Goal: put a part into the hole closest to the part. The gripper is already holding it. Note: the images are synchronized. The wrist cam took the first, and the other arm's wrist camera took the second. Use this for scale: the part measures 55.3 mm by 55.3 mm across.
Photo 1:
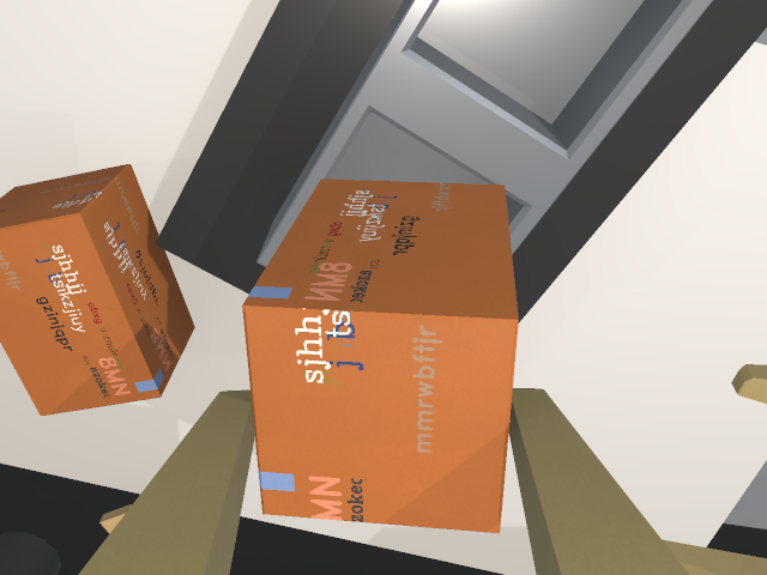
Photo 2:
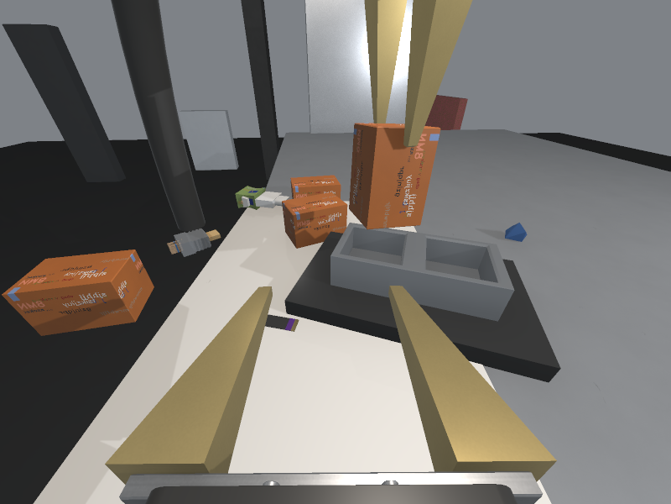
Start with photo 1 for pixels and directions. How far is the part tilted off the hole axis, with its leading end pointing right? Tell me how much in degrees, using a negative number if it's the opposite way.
4.5
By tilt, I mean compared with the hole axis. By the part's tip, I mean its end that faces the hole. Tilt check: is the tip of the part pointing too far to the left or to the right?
right
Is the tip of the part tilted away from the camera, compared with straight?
Yes
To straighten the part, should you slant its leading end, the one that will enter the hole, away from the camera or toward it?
toward
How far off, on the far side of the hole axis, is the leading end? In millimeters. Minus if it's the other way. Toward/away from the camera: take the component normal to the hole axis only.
-3.9
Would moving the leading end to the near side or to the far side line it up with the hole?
Far side
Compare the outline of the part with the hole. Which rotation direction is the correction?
Clockwise
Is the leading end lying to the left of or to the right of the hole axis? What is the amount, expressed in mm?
Right, 3.7 mm
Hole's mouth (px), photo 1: x=400, y=233
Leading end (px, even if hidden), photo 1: x=410, y=264
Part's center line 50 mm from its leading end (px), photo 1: x=394, y=344
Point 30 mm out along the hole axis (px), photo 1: x=399, y=271
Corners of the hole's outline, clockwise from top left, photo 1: x=370, y=113, x=524, y=208, x=426, y=335, x=282, y=257
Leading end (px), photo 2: x=382, y=217
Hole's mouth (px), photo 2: x=374, y=242
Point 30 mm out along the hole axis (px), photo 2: x=377, y=218
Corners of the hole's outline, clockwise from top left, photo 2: x=353, y=225, x=405, y=233, x=400, y=263, x=339, y=252
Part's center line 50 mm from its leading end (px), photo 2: x=388, y=167
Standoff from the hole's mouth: 32.5 mm
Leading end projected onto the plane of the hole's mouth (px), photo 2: x=379, y=243
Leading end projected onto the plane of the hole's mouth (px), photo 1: x=411, y=223
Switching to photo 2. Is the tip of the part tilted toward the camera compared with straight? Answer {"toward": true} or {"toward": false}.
{"toward": true}
